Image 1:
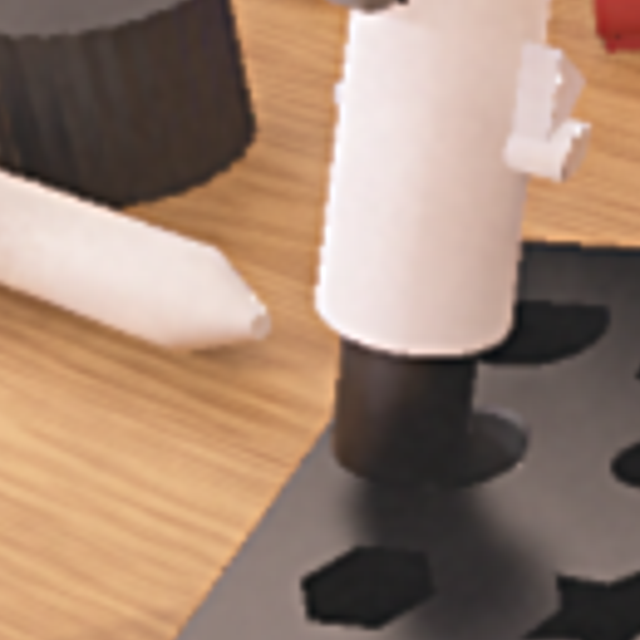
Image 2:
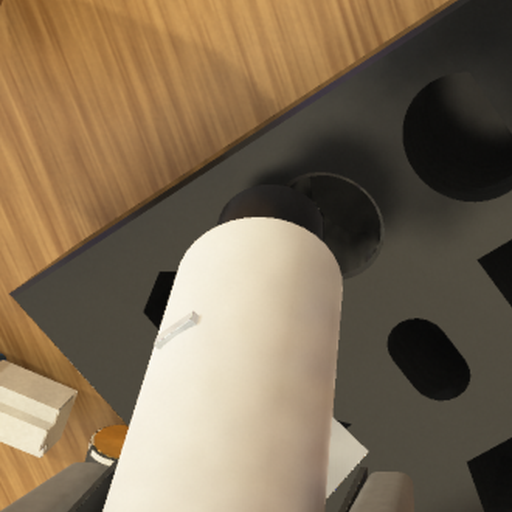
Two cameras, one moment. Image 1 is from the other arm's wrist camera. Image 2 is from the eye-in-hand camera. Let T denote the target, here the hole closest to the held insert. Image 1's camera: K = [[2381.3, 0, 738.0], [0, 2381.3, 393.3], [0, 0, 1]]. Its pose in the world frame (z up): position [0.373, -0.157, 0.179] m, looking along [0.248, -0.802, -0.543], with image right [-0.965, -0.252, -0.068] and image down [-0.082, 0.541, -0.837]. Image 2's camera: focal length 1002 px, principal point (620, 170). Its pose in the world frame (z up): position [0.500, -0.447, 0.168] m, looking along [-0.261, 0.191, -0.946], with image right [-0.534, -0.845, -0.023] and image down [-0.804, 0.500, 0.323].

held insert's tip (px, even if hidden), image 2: (272, 228)
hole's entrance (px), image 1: (455, 445)
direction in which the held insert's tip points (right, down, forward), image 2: [-0.23, -0.39, 0.89]
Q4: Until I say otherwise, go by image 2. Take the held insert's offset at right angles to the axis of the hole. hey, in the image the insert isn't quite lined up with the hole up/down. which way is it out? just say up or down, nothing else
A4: up
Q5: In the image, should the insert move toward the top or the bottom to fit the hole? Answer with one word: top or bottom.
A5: bottom
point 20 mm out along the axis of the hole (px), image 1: (432, 301)
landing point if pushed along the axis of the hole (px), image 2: (277, 223)
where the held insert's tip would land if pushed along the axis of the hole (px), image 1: (399, 471)
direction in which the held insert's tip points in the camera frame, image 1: [-0.17, 0.88, 0.44]
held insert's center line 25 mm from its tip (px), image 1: (420, 261)
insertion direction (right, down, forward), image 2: [0.02, -0.32, 0.95]
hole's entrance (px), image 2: (326, 227)
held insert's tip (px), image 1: (397, 455)
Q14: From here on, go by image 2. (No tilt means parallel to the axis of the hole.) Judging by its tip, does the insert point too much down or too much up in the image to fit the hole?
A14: up
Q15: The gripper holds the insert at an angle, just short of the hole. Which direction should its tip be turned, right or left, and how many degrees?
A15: Right, 14 degrees
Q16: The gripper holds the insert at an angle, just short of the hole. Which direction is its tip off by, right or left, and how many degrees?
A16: Left, 14 degrees
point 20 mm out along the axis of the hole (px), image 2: (283, 281)
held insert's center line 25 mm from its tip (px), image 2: (256, 311)
